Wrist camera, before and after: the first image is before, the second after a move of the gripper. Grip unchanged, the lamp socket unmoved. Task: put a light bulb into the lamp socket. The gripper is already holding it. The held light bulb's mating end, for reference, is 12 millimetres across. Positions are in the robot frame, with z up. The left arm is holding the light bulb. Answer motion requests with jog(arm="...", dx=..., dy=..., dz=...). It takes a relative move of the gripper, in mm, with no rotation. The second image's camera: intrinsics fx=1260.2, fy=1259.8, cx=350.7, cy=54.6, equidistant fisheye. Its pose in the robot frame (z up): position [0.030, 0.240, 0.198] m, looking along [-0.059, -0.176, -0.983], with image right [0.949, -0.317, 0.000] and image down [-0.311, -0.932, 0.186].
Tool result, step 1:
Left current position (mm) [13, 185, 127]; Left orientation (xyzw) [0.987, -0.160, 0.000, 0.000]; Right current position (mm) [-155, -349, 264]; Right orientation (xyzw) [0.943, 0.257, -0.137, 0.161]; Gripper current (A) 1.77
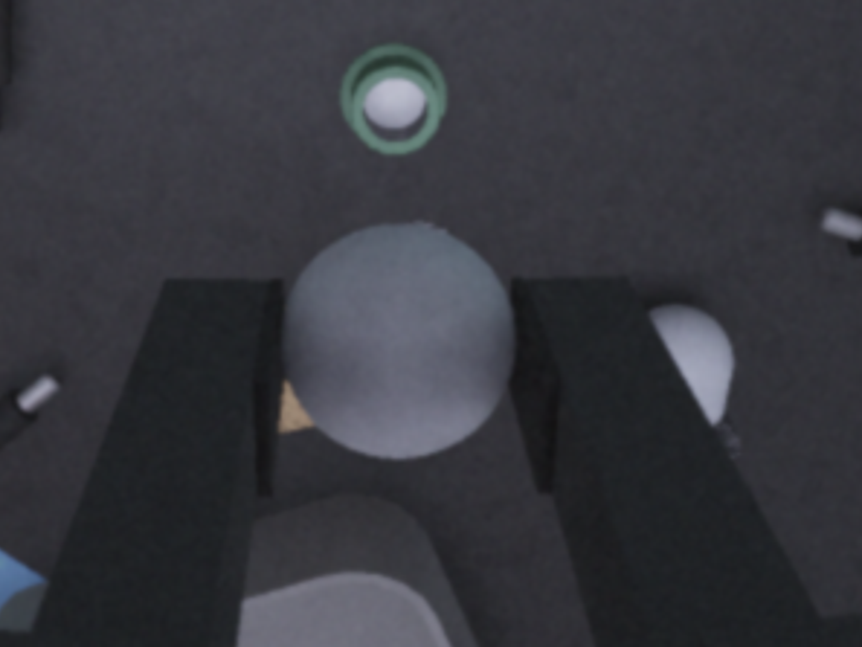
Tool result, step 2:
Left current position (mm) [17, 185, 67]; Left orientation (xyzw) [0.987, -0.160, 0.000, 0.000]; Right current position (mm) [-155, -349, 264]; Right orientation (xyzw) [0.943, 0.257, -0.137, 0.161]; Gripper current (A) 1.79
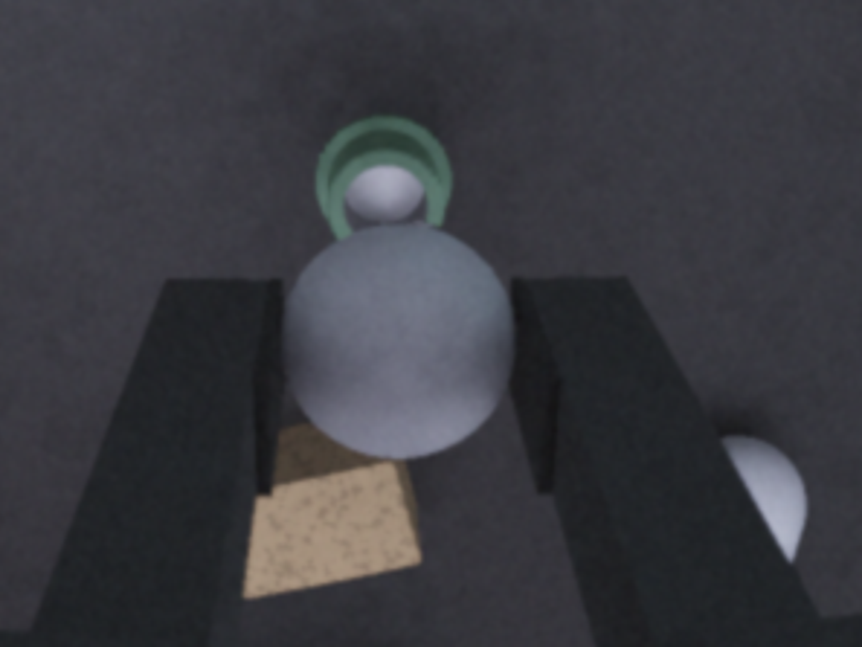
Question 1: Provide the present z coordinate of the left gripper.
67 mm
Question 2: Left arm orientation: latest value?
[0.987, -0.160, 0.000, 0.000]
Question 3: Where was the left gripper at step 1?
[13, 185, 127]
